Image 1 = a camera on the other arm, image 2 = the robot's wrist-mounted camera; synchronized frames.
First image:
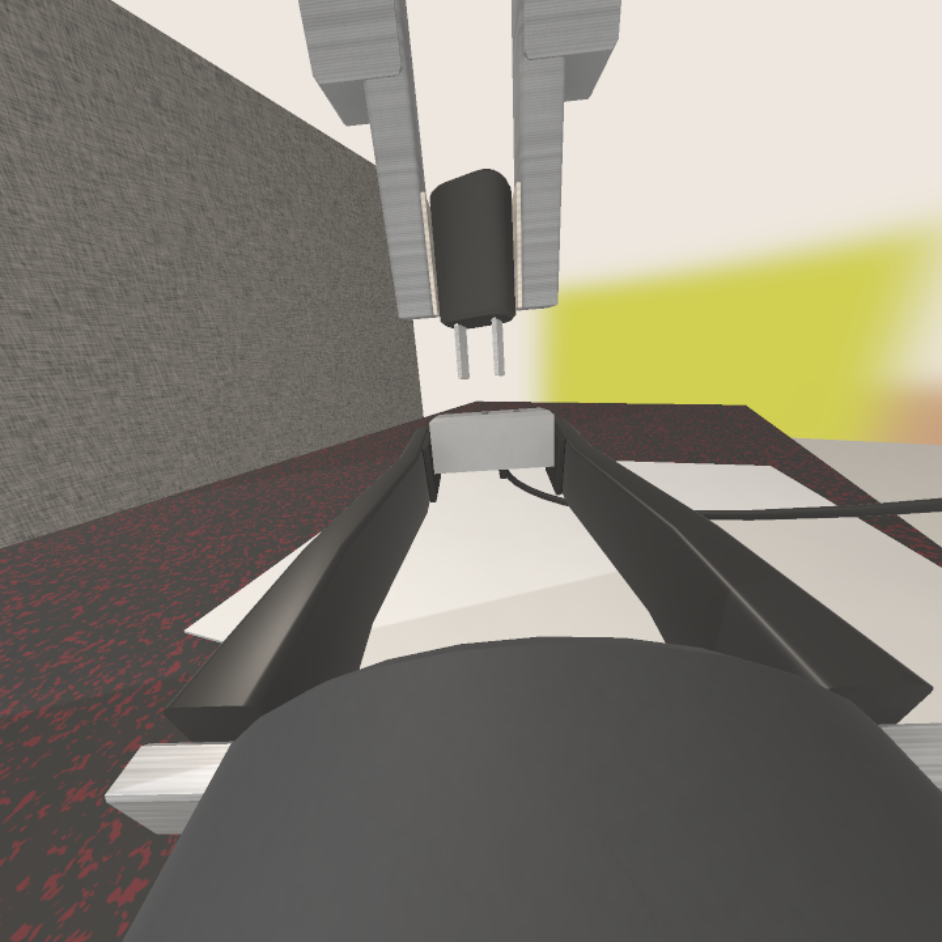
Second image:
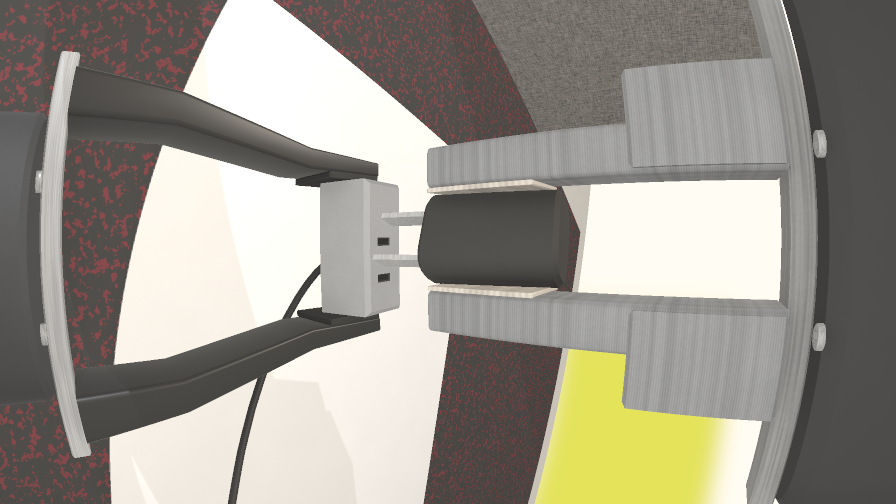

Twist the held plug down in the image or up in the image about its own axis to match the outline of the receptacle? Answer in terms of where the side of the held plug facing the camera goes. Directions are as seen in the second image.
Down

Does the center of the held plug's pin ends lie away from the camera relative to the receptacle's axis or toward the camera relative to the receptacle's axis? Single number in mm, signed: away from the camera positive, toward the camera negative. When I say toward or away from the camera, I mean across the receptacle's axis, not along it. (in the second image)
-20.5

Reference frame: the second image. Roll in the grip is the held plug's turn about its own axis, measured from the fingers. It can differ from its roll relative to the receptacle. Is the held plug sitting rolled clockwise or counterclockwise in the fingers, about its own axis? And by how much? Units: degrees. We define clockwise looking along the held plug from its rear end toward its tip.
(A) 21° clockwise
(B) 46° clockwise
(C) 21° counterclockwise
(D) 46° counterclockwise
A

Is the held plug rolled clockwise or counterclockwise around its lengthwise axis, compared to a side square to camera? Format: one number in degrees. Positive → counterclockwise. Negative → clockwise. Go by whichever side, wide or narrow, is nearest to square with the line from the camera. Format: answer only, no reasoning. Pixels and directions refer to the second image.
-21
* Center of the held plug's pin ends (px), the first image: x=481, y=377
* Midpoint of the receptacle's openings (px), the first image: x=500, y=412
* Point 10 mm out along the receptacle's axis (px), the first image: x=499, y=386
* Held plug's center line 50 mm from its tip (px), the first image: x=470, y=201
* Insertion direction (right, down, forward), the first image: [0.07, 0.97, 0.24]
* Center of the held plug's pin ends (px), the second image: x=382, y=239
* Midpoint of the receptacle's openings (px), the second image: x=383, y=259
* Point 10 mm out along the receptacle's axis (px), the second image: x=408, y=260
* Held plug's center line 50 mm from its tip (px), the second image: x=554, y=238
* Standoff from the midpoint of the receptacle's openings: 13.2 mm
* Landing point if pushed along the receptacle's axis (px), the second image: x=347, y=240
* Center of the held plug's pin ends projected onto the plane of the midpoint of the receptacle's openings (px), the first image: x=483, y=417

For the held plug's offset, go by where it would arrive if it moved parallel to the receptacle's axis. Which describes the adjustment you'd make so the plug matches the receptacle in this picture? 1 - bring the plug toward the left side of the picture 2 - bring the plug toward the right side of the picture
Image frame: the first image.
2

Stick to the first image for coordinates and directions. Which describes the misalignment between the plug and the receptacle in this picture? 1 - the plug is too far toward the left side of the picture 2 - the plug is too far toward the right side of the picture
1

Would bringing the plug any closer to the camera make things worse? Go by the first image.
Yes
